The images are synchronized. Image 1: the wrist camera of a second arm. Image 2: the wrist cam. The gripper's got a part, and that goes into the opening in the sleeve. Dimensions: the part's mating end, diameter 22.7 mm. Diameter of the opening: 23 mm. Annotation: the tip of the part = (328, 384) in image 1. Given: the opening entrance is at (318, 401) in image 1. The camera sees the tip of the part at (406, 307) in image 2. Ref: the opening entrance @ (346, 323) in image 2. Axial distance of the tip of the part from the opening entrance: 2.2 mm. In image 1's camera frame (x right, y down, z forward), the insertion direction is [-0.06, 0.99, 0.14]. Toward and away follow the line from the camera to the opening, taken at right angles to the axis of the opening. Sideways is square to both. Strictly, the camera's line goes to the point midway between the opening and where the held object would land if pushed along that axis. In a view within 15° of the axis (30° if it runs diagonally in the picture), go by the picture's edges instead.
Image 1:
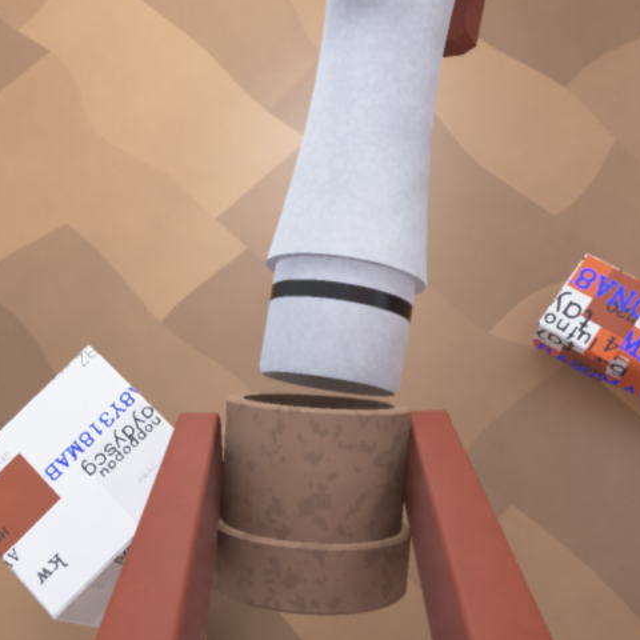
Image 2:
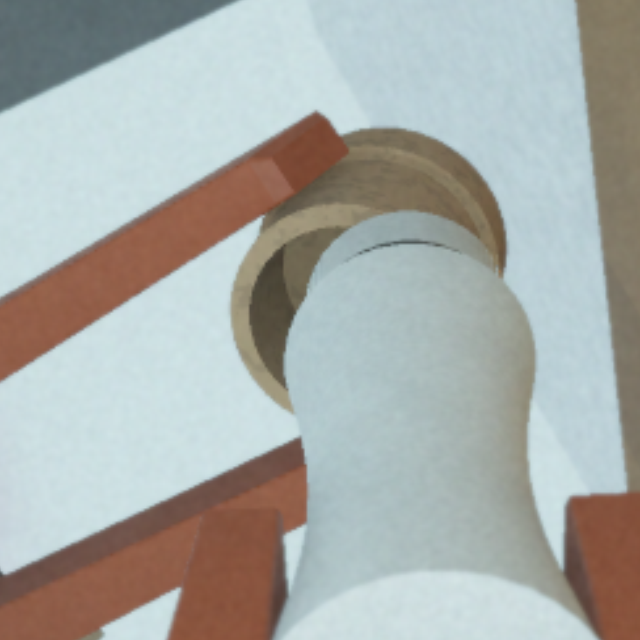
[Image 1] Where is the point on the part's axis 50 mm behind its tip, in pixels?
(377, 78)
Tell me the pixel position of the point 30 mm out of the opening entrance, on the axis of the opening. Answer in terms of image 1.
(332, 197)
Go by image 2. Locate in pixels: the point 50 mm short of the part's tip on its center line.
(420, 507)
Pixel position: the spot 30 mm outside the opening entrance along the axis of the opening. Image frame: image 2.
(288, 430)
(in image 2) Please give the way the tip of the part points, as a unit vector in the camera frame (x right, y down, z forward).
[0.00, -0.48, 0.88]
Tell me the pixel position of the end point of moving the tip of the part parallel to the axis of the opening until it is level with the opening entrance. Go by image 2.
(409, 300)
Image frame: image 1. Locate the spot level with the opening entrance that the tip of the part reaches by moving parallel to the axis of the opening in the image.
(327, 397)
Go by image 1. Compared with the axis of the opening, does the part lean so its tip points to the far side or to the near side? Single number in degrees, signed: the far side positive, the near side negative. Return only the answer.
-9
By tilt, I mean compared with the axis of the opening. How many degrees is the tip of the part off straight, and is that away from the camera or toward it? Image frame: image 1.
9°, toward the camera
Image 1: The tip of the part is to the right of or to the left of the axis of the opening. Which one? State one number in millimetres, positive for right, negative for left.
1.3
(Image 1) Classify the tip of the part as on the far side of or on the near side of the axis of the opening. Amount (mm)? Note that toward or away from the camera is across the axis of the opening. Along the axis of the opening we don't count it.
Far side, 7.9 mm
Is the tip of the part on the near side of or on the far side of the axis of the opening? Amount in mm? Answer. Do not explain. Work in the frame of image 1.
Far side, 7.9 mm
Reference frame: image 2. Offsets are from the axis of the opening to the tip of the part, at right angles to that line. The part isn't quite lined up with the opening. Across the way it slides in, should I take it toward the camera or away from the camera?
away
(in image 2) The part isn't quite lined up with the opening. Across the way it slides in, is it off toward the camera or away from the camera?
toward
